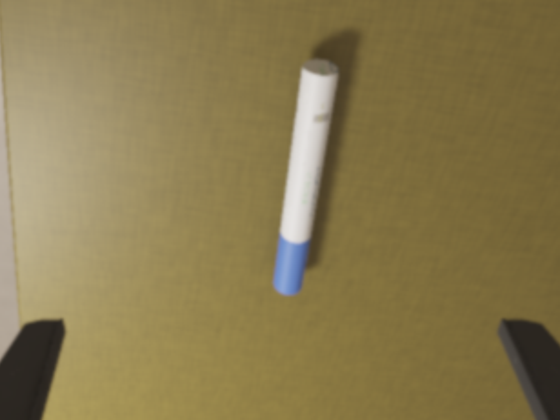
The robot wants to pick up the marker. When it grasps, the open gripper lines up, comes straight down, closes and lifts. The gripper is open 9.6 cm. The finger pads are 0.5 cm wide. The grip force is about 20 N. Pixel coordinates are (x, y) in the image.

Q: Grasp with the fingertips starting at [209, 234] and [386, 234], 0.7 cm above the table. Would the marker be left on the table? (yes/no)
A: no
